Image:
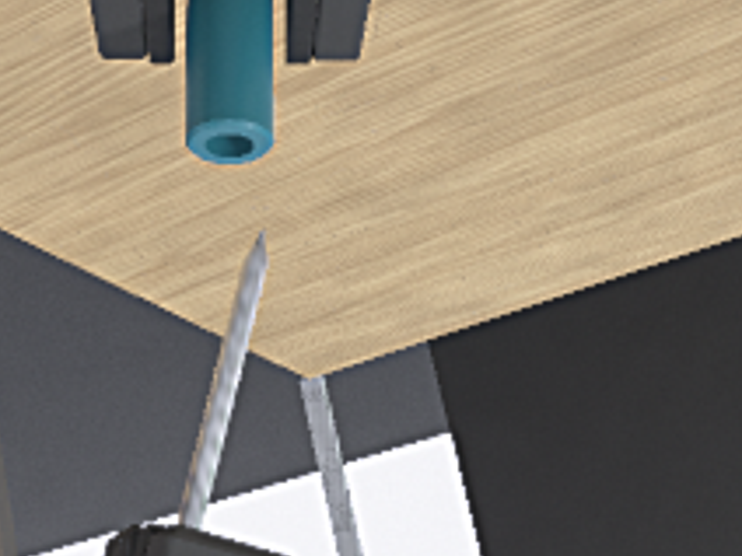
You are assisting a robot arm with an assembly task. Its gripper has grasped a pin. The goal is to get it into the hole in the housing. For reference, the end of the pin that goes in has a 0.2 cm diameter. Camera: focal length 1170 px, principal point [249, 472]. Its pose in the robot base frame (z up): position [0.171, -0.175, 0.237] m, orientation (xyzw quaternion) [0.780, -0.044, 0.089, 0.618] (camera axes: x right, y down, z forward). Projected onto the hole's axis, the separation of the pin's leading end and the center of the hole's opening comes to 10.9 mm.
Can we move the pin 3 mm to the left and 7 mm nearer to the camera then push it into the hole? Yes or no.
No. That move goes the wrong way. Swing the pin's back end 14° to the right, pivoting on its tip. Shift the pin 3 mm to the left and 7 mm further from the camera. Then push it straight in.

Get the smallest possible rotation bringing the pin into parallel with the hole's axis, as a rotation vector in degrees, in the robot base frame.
[-2, 13, 0]

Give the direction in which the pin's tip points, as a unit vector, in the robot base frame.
[0.42, 0.06, -0.91]

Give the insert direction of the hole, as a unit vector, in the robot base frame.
[0.19, 0.03, -0.98]
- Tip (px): [264, 229]
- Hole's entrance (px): [229, 146]
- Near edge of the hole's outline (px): [229, 133]
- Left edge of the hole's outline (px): [204, 146]
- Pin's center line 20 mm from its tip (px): [205, 460]
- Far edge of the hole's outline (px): [229, 157]
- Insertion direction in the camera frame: [0.00, -0.98, 0.21]
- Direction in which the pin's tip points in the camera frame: [0.23, -0.96, 0.17]
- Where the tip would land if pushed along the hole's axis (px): [263, 108]
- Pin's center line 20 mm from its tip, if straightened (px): [264, 466]
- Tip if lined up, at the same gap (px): [228, 260]
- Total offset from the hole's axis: 7 mm
